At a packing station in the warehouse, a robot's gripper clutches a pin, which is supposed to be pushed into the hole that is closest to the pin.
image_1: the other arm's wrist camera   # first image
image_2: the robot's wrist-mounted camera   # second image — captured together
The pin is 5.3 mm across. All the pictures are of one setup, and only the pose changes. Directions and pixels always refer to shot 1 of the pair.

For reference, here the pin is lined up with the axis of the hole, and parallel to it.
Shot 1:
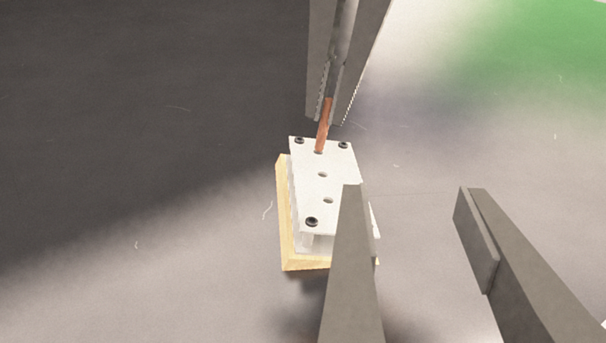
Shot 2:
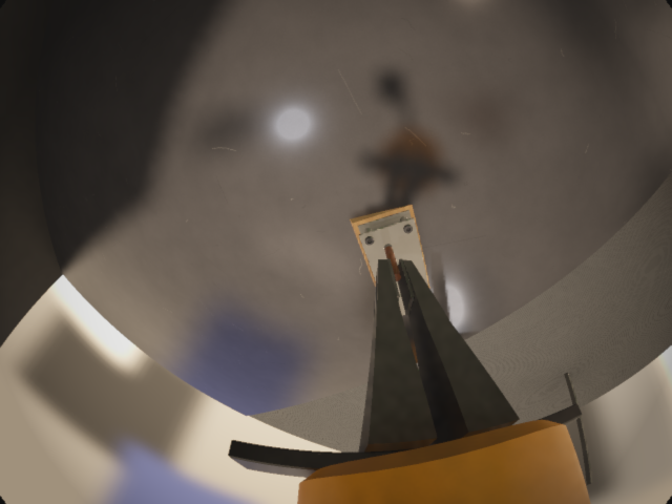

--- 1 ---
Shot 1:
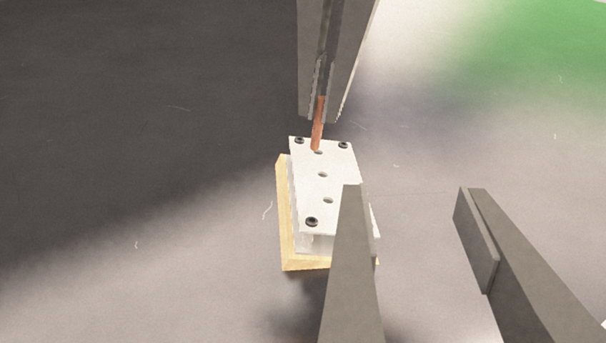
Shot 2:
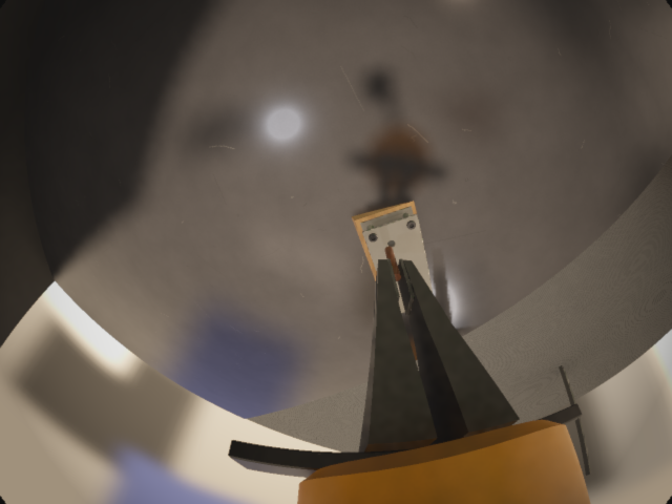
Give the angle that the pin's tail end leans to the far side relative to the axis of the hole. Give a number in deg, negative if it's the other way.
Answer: 0

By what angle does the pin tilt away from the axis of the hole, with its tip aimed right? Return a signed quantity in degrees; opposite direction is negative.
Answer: +2

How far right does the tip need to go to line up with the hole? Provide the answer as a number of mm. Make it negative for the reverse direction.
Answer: +2.5
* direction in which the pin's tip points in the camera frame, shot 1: [-0.13, 0.83, 0.54]
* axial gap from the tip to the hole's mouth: 1.5 mm
